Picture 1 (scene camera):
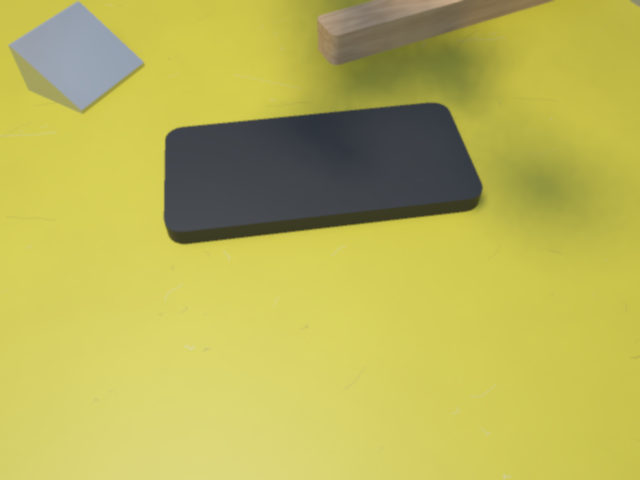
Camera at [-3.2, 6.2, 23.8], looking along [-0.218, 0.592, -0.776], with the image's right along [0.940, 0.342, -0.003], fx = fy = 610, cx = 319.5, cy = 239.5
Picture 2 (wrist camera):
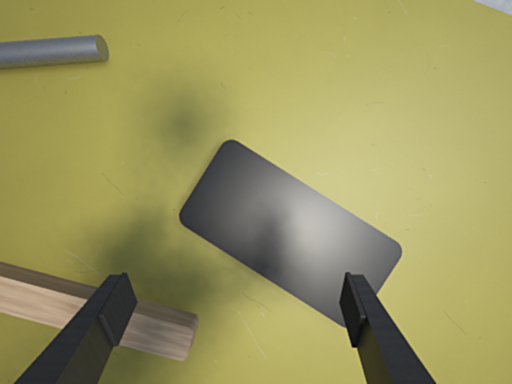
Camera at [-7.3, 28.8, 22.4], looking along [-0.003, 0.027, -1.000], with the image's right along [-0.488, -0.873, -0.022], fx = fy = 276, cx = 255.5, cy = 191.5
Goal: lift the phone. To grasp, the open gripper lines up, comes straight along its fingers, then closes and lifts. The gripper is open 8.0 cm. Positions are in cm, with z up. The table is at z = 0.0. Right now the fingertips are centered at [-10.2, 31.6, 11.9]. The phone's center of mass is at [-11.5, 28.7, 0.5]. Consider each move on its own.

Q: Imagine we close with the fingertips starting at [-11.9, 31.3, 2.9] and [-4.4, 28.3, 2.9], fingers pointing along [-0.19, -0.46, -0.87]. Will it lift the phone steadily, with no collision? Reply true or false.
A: false

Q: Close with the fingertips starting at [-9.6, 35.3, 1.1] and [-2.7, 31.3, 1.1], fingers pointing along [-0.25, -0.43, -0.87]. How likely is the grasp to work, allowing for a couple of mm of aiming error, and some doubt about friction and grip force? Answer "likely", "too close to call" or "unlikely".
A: unlikely

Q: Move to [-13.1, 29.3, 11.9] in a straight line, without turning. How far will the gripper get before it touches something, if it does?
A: All the way
